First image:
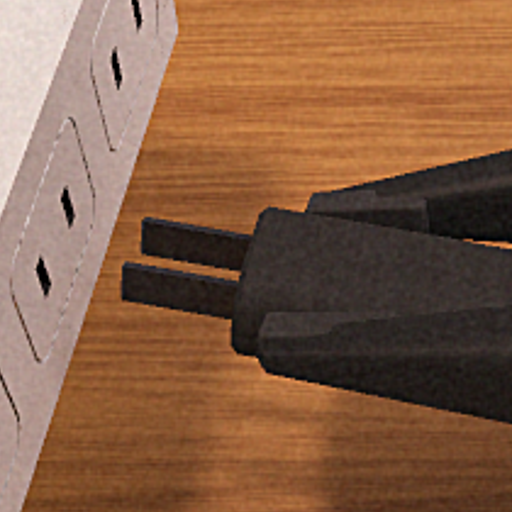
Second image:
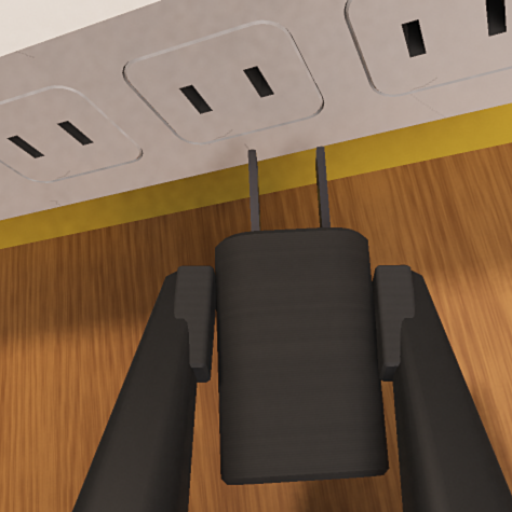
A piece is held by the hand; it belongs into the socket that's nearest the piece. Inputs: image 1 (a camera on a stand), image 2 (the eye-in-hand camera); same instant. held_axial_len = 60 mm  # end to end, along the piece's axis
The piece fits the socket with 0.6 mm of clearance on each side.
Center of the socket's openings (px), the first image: (56, 241)
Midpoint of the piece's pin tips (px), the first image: (131, 257)
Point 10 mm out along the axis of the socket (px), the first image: (122, 250)
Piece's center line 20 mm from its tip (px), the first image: (259, 279)
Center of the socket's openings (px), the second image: (227, 91)
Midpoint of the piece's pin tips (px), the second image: (286, 155)
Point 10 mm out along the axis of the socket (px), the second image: (225, 138)
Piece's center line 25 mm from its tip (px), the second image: (293, 280)
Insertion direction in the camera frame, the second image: [-0.01, -0.95, 0.31]
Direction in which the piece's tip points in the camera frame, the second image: [-0.06, -0.97, 0.23]
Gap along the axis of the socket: 7.8 mm
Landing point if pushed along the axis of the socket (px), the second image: (286, 121)
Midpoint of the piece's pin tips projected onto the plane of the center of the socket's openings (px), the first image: (82, 250)
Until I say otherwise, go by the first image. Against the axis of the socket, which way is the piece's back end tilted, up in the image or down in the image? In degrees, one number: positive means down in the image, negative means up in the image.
2
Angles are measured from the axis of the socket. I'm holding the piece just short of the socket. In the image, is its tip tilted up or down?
Up
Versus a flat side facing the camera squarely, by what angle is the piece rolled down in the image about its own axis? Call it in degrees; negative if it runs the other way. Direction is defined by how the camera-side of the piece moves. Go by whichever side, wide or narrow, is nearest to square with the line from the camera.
36
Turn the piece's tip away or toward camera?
away
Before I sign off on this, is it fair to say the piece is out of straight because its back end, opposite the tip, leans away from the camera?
Yes
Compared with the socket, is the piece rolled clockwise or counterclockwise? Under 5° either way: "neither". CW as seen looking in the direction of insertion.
Clockwise
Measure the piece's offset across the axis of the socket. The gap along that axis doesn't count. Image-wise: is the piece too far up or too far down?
Too far down
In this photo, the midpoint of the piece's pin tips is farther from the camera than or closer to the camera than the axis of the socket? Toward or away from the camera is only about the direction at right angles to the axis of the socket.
Farther
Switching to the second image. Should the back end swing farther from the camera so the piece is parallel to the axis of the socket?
No
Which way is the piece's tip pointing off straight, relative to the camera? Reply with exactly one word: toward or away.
toward
